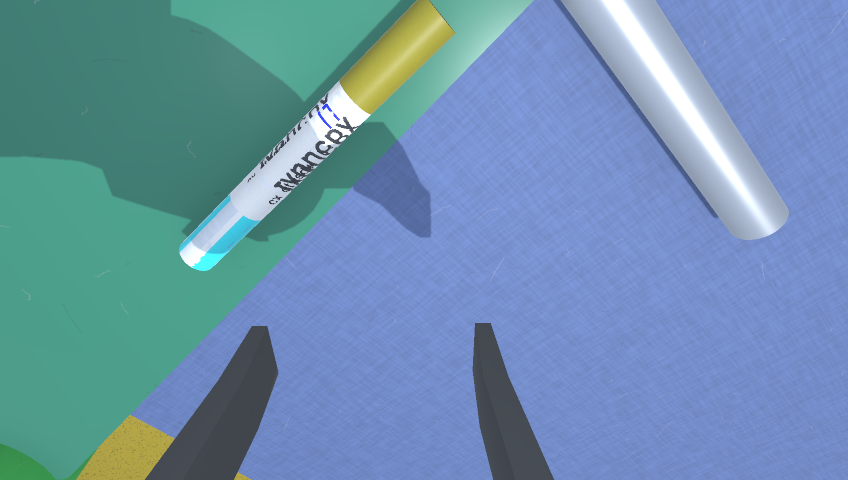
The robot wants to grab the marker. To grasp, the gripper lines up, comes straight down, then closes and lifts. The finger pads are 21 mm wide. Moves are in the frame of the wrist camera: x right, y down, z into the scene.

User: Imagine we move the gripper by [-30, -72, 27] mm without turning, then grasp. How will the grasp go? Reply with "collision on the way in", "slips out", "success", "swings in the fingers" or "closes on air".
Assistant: success

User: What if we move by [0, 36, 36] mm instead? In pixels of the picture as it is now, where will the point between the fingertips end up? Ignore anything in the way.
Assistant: [383, 418]

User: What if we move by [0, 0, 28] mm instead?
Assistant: [381, 331]
